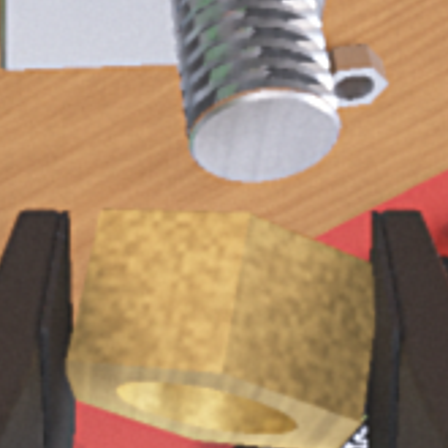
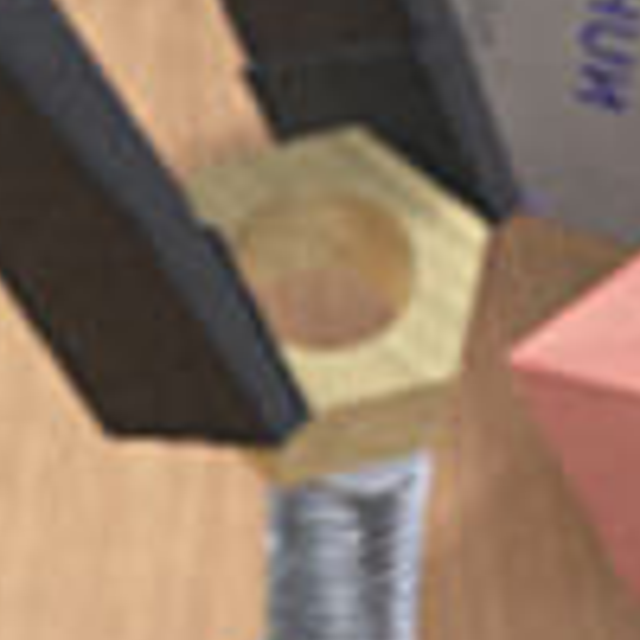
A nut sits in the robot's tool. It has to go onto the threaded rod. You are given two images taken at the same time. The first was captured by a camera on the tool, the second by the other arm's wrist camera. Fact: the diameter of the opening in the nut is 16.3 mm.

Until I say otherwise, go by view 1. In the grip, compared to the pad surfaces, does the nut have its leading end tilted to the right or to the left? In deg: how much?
right, 10°
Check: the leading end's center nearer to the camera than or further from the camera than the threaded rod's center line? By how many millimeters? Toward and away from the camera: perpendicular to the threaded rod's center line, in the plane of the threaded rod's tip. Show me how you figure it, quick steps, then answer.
View 1: leading end at (233, 259), threaded rod at (265, 140)
View 2: leading end at (314, 346), threaded rod at (349, 434)
Let g be the gap along the axis, d the offset away from view 1's camera, and s the offset to the right in view 1
s ≈ -4.7 mm
In view 1 it looks 10.2 mm out along the axis: 0.83 g + 0.55 d + 0.01 s = 10.2
In view 2 it looks -3.5 mm across the axis (right is positive): 0.88 d + 0.47 s = -3.5
Solving: g = 13.3 mm, d = -1.5 mm
So: nearer, 1.5 mm
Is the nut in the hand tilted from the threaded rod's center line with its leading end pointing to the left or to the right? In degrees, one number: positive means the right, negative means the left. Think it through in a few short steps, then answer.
Leading end at (233, 259)
10 mm back along its center line: (214, 368)
If it were straight, that would be at (247, 360)
The difference has a component of 34.8 px to the left
At about 11.16 px/mm, that's 34.8 / 11.16 = 3.1 mm
Its rear end leans asin(3.1 / 10) = 18° that way, so its leading end points to the right
So: 18
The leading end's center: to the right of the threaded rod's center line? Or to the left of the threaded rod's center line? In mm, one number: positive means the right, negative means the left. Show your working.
Leading end at (233, 259), threaded rod at (265, 140)
Gap along the axis ≈ 13.3 mm
Pushed straight on, it lands at (217, 139)
Its miss has a component of 47.5 px to the left
Scale that way ≈ 10.02 px/mm
Offset = 47.5 / 10.02 = 4.7 mm
So: -4.7
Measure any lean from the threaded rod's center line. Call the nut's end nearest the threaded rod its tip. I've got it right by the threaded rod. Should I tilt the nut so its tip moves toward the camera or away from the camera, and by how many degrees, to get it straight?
Tip away from the camera, 12°
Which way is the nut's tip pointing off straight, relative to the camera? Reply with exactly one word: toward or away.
toward
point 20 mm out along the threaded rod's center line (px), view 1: (295, 325)
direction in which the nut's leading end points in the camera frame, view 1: [0.18, -0.84, 0.51]
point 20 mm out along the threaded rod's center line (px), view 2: (358, 265)
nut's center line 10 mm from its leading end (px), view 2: (319, 289)
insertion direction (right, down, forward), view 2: [-0.02, 0.78, 0.62]
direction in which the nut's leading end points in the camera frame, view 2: [-0.03, 0.50, 0.87]
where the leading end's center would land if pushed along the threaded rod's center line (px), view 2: (310, 457)
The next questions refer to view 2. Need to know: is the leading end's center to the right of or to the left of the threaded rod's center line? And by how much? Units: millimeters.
left, 3.6 mm
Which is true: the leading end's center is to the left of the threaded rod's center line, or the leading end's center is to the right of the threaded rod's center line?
left
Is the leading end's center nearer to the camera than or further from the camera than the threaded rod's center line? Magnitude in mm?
nearer, 3.4 mm
